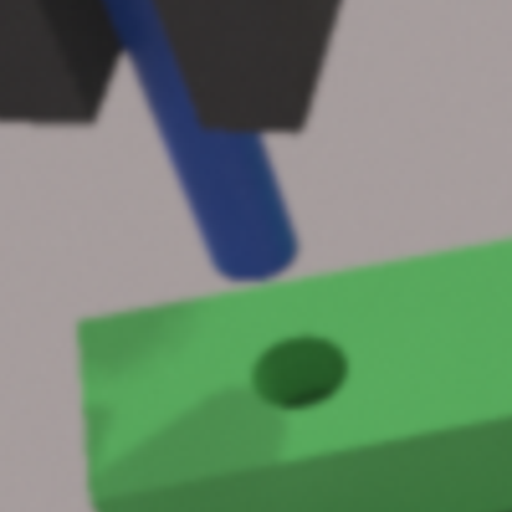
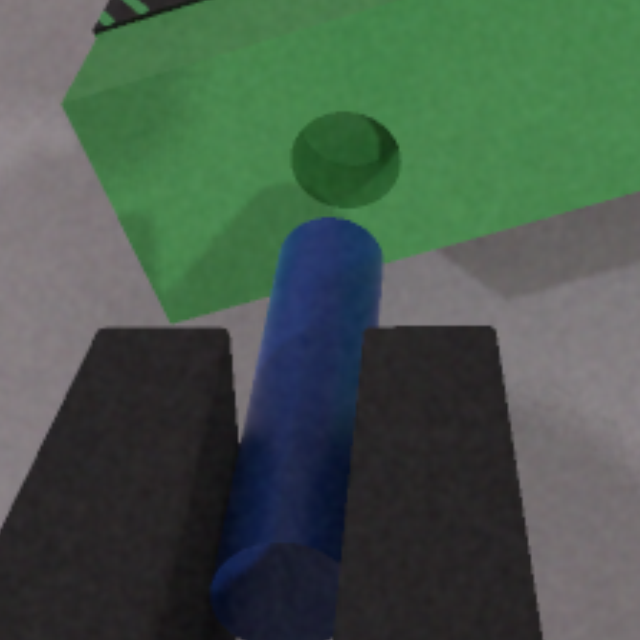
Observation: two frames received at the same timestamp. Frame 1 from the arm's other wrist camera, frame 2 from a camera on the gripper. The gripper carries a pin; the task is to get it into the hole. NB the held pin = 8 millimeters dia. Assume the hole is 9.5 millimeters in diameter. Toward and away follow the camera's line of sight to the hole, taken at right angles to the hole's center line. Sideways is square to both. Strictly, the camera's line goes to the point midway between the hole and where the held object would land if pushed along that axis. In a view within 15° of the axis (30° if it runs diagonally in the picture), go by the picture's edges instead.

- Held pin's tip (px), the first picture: (254, 250)
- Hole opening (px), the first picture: (300, 372)
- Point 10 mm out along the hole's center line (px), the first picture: (273, 301)
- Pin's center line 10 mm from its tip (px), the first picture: (223, 165)
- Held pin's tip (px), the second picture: (331, 262)
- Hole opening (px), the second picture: (346, 160)
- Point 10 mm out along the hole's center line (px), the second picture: (337, 219)
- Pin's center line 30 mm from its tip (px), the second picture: (291, 535)
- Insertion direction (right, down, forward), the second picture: [-0.01, -0.43, 0.90]
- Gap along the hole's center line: 17 mm
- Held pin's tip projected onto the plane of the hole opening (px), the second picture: (346, 160)
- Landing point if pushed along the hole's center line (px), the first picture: (300, 372)
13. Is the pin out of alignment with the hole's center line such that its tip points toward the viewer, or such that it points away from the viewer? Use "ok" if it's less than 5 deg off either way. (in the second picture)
ok
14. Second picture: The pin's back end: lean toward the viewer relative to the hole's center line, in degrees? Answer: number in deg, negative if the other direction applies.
0
